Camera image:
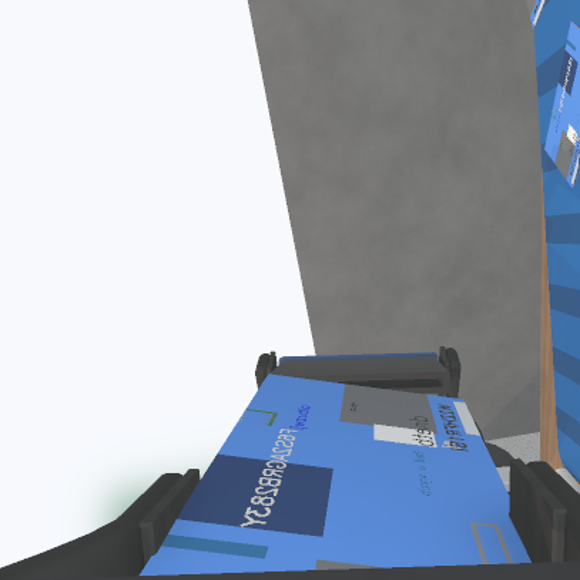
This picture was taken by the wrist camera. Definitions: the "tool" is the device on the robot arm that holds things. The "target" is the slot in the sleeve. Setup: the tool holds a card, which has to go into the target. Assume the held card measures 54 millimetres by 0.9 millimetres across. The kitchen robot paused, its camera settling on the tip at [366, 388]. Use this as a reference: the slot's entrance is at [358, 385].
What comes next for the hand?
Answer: Swing the card's back end 7.6° up in the image, pivoting on its tip. Roll it 9.3° counterclockwise, as seen from its back end. Shift the card 2.2 mm left and 4.7 mm down in the image. Then slide it straight in.

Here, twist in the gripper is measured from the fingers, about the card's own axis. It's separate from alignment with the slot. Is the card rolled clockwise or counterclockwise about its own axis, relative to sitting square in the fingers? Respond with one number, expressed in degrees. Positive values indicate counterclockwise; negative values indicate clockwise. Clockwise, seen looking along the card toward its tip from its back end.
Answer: -9.2
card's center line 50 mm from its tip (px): [362, 478]
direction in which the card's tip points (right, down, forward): [0.01, -0.29, 0.96]

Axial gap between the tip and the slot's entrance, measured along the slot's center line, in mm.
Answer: Unclear from nearly end-on: probably 16 to 34 mm. A look from the side would settle it.
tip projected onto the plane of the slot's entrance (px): [365, 371]
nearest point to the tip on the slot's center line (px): [358, 404]
